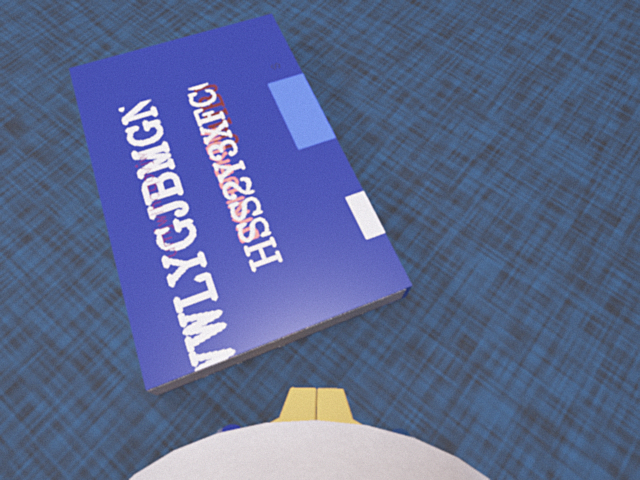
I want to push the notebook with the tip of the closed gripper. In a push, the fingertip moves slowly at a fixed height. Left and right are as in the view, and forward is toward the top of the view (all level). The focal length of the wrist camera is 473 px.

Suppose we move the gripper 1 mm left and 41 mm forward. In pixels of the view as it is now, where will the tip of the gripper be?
[313, 276]

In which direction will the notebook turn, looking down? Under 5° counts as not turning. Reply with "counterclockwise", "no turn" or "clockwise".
counterclockwise
